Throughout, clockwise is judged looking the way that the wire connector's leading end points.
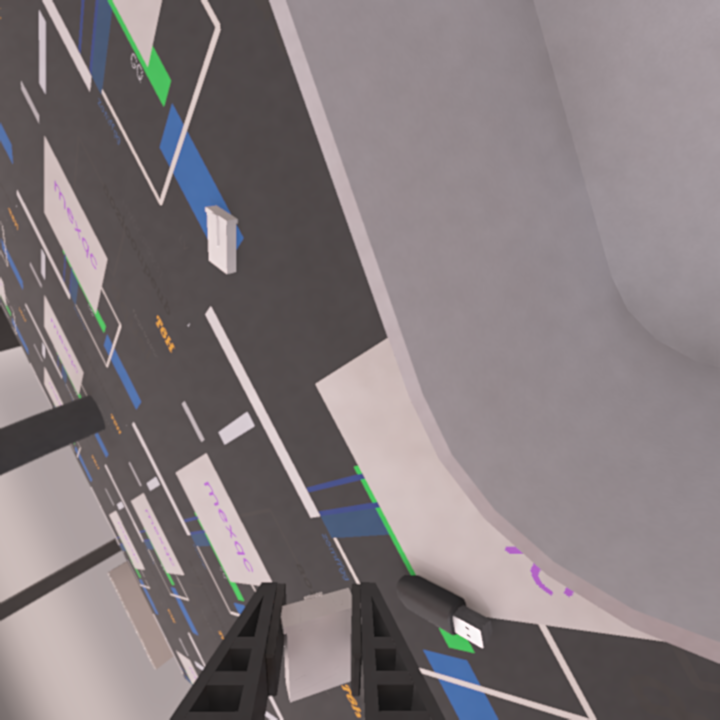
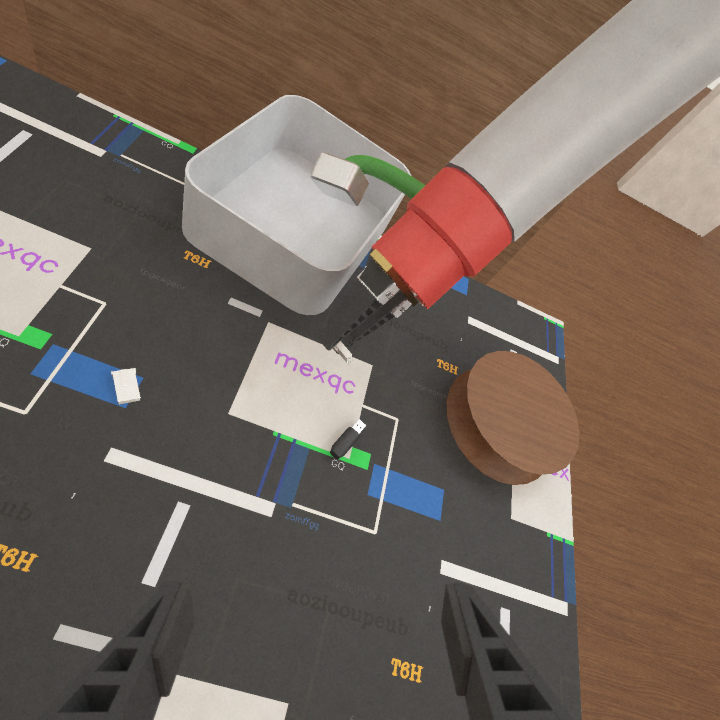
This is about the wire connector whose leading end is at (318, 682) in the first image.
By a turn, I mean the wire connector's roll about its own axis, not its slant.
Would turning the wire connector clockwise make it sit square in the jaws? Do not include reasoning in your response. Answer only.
yes
